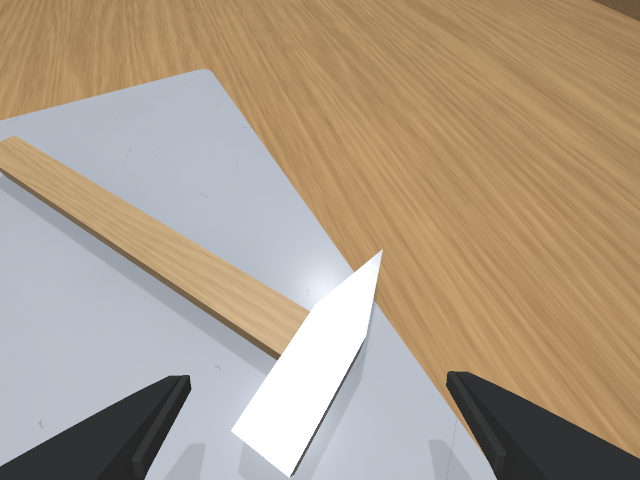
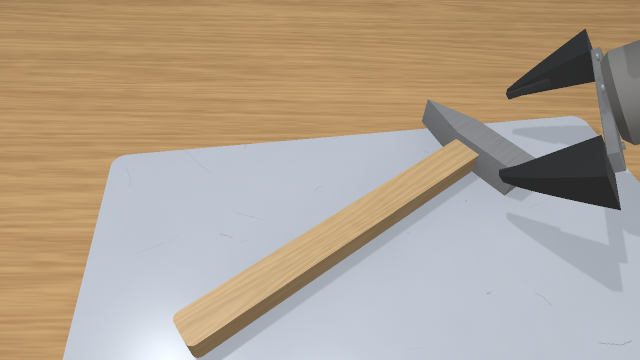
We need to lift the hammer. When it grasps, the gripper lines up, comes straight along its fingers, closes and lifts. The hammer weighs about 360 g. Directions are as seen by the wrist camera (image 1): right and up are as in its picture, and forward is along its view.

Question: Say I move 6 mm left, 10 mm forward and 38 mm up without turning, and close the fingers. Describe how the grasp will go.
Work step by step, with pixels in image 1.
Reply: Open fingertips: (186, 264) and (418, 262)
Their height above the table: 46 mm
Way in: clear.
Between the pads: nothing. They close 26 mm to the side of it.
Answer: The fingers miss it, and close on air.

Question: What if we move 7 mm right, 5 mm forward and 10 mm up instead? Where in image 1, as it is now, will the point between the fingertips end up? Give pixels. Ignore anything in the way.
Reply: (338, 343)

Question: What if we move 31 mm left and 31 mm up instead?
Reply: (225, 285)

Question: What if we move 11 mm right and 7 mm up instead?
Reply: (350, 357)

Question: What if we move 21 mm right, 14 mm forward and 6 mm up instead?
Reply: (374, 347)

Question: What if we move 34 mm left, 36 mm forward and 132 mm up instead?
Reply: (241, 44)

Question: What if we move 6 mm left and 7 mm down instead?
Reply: (299, 402)

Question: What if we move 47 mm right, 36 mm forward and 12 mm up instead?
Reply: (424, 316)
